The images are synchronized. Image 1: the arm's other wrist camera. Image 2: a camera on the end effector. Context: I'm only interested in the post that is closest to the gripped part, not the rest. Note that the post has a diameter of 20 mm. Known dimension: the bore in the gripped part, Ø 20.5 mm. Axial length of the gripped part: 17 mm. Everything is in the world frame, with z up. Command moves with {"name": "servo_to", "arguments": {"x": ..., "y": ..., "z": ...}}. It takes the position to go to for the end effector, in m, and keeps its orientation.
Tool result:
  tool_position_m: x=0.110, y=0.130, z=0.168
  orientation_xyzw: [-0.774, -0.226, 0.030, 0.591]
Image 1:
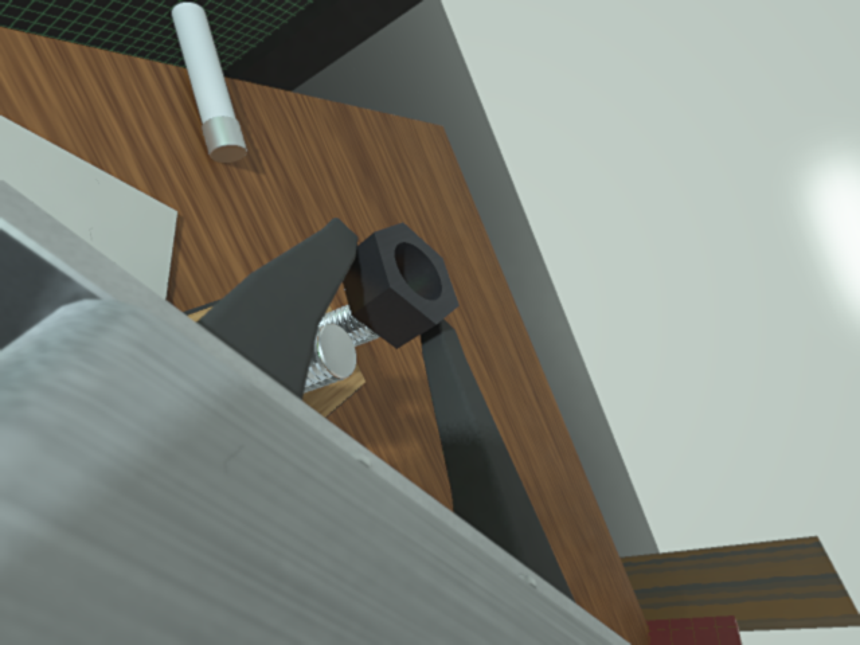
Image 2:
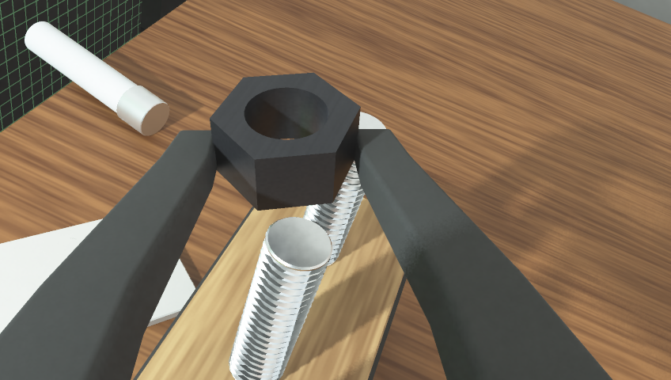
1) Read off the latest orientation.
[-0.774, -0.226, 0.030, 0.591]

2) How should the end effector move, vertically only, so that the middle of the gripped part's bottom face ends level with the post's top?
{"name": "servo_to", "arguments": {"x": 0.110, "y": 0.130, "z": 0.147}}

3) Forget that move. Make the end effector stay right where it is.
{"name": "servo_to", "arguments": {"x": 0.110, "y": 0.130, "z": 0.168}}
